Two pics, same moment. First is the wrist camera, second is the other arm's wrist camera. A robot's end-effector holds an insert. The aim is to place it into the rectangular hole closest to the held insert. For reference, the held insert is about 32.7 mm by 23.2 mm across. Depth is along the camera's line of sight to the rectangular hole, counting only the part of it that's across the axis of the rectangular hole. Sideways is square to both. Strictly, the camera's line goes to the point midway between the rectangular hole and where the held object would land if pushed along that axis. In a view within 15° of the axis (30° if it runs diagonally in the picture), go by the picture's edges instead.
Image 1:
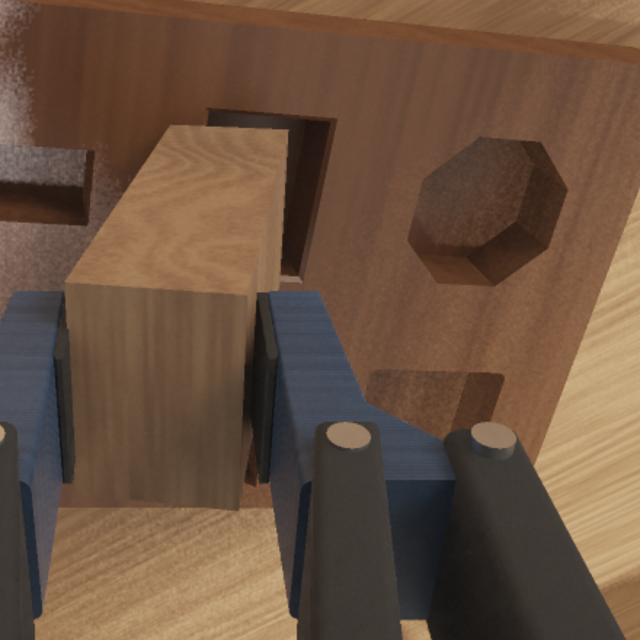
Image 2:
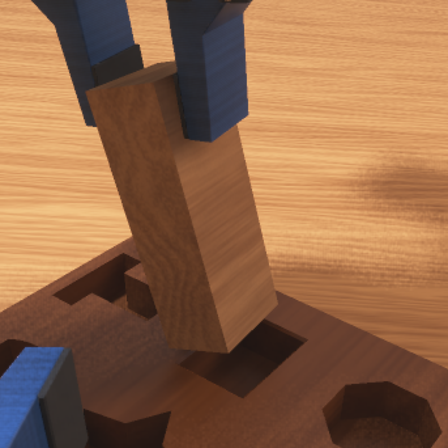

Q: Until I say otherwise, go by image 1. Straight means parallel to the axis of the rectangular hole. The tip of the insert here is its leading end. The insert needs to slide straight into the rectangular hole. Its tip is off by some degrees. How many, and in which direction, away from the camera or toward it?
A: 12 degrees, away from the camera.

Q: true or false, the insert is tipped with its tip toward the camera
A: false

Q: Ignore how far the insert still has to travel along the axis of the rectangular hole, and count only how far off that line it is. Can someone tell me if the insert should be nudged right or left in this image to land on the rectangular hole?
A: It should be nudged right.

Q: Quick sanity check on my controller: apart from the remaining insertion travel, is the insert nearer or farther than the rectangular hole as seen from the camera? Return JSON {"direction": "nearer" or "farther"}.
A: {"direction": "nearer"}

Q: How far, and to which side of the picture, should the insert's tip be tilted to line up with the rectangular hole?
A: 14° to the left

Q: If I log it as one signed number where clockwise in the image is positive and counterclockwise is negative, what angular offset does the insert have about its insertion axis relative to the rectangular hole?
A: -7°

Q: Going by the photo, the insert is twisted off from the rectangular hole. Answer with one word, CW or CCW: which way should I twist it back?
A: CW

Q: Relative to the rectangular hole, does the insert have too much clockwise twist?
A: No.
